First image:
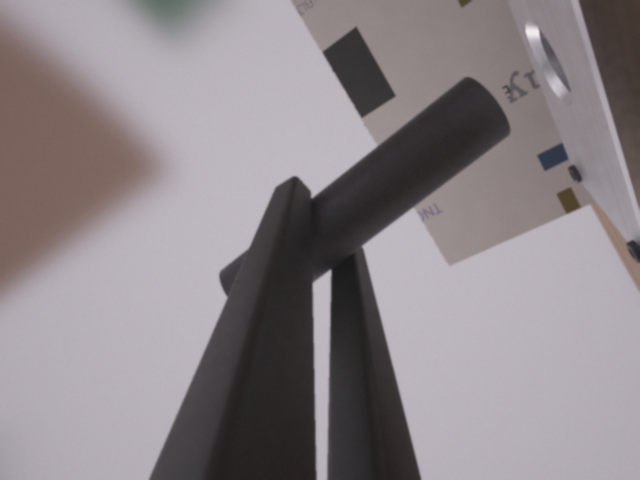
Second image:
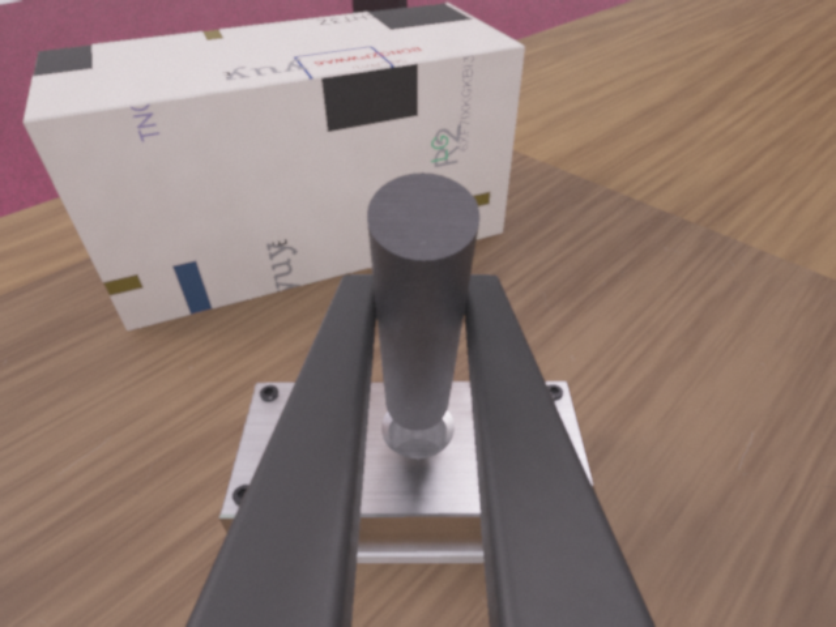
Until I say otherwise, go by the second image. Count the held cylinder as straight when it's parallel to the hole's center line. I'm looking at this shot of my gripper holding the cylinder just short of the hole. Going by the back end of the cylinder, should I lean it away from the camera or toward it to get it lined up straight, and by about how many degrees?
Away from the camera, 17°
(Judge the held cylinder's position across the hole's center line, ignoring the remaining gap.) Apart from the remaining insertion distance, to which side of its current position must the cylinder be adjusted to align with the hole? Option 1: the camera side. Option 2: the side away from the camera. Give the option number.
2
